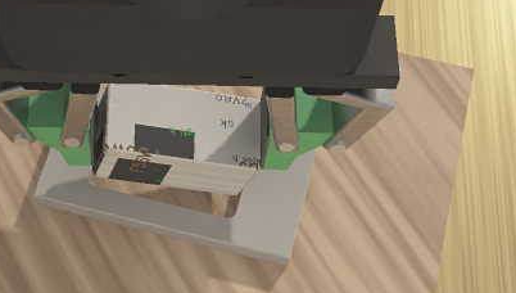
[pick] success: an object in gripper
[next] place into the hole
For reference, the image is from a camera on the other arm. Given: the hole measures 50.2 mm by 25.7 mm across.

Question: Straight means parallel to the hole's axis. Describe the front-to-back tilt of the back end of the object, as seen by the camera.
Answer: Leaning toward the camera

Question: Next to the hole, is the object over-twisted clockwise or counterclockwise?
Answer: counterclockwise

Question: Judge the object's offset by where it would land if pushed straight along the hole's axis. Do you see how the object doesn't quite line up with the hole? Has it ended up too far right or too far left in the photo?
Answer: It's ended up too far left.

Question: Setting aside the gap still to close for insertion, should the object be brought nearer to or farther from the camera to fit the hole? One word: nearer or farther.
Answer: nearer

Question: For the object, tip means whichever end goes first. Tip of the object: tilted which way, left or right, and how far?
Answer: 14° to the left
